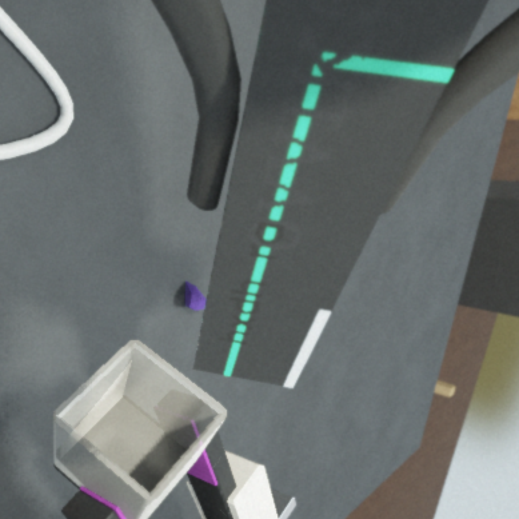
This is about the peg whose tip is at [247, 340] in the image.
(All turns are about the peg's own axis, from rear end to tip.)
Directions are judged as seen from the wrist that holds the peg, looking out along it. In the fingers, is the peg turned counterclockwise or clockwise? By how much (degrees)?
10.6° clockwise
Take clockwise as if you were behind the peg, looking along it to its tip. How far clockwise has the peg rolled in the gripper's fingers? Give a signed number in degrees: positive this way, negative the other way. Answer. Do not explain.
+10.6
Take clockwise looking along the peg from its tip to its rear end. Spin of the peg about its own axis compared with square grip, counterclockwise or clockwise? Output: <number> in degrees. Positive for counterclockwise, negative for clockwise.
+10.6
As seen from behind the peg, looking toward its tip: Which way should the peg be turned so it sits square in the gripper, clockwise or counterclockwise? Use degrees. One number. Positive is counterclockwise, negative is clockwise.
+10.6
